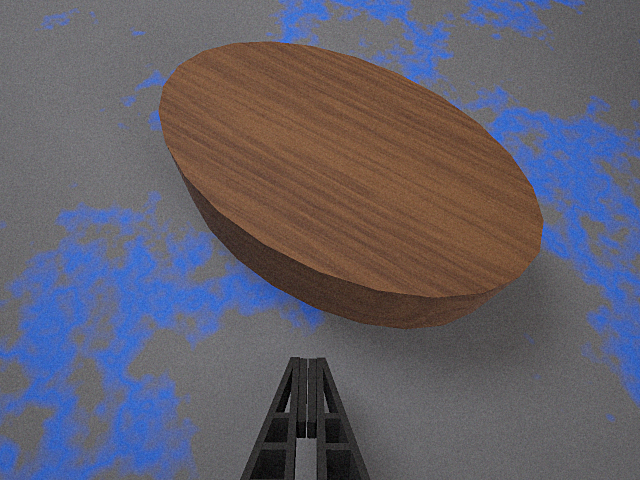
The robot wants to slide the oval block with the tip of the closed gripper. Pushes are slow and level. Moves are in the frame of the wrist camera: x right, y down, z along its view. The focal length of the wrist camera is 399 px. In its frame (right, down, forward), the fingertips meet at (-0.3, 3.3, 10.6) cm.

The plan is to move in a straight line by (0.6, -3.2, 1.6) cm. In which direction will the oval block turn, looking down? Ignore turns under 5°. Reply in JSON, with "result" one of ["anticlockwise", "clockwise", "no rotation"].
{"result": "no rotation"}

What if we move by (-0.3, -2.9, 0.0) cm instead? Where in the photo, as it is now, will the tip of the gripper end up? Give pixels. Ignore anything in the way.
(296, 255)

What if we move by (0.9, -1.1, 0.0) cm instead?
(340, 323)
